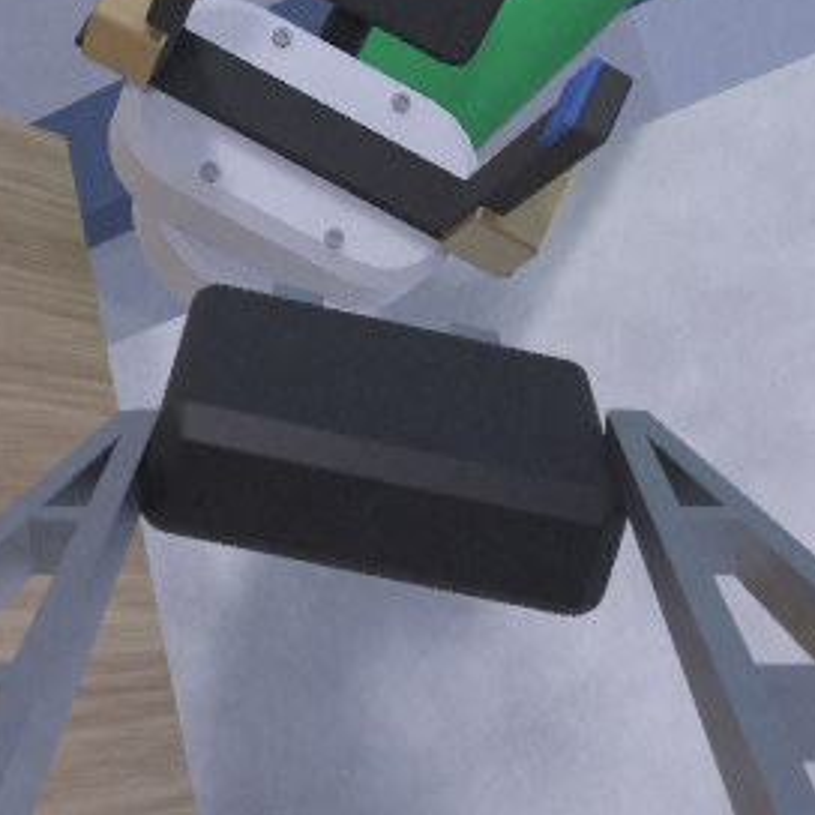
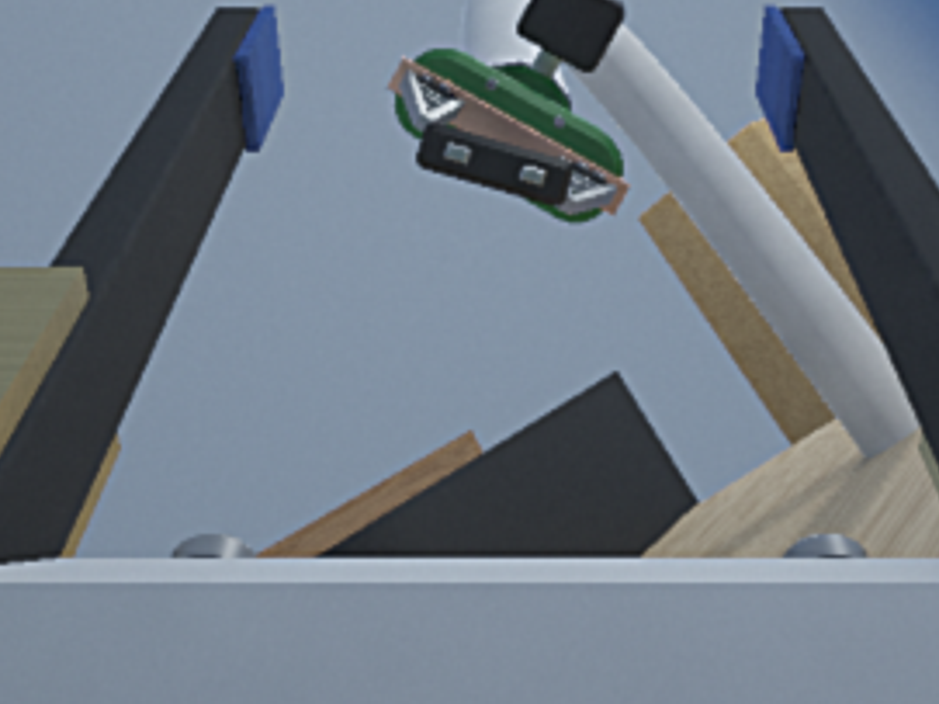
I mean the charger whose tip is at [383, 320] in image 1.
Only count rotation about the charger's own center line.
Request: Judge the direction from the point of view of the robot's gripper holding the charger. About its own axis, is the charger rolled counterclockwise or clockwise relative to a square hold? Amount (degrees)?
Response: 13° clockwise

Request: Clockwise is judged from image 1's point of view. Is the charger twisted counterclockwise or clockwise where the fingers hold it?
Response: Clockwise

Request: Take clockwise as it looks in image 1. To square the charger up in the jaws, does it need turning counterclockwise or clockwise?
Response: Counterclockwise
